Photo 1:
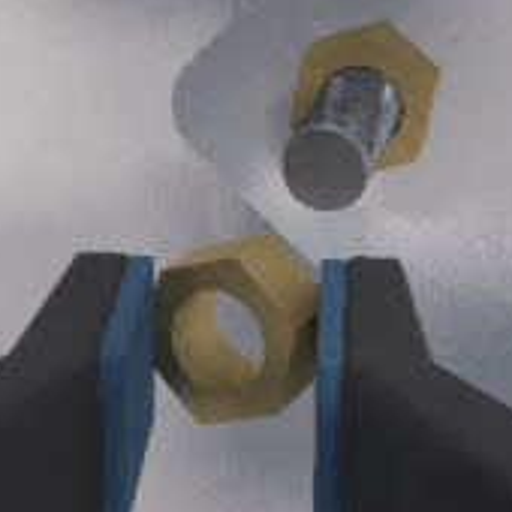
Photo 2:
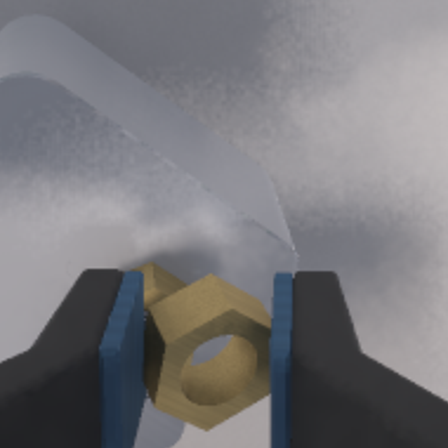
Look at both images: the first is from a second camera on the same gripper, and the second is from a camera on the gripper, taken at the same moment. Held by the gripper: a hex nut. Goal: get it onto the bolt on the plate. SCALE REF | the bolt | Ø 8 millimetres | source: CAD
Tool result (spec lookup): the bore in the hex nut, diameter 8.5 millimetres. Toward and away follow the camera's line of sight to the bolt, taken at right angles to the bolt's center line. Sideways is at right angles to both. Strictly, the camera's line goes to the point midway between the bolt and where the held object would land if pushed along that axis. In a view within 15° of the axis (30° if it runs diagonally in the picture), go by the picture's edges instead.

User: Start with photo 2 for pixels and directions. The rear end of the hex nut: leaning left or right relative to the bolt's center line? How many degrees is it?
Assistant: right, 13°
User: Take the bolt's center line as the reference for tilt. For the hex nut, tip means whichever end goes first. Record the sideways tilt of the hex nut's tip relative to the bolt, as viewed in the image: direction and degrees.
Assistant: Left, 13°
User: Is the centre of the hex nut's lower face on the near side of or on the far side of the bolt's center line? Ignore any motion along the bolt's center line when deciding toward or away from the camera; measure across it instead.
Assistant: near side
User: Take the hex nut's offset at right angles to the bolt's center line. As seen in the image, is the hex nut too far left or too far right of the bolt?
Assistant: Too far right
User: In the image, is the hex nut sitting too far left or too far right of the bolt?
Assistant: Right
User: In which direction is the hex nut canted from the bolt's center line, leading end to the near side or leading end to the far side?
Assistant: near side
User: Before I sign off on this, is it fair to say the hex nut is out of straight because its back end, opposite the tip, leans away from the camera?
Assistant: Yes
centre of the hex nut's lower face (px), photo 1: [256, 312]
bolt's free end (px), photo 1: [323, 169]
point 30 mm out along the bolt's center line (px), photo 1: [226, 336]
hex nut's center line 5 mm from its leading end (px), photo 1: [228, 333]
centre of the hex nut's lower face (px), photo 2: [198, 331]
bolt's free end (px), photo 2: [151, 426]
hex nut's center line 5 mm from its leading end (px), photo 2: [213, 360]
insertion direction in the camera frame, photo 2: [-0.18, -0.24, 0.95]
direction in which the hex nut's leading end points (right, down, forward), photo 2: [-0.40, -0.29, 0.87]
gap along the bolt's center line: 2 mm
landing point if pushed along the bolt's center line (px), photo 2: [197, 323]
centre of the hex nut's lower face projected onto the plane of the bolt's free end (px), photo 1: [261, 303]
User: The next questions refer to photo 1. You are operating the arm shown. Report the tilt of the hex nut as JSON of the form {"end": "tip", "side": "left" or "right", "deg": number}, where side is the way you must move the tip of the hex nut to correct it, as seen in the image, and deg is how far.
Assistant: {"end": "tip", "side": "left", "deg": 13}
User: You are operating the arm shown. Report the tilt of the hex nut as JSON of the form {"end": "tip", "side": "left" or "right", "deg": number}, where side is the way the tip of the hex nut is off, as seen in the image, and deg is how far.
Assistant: {"end": "tip", "side": "right", "deg": 13}
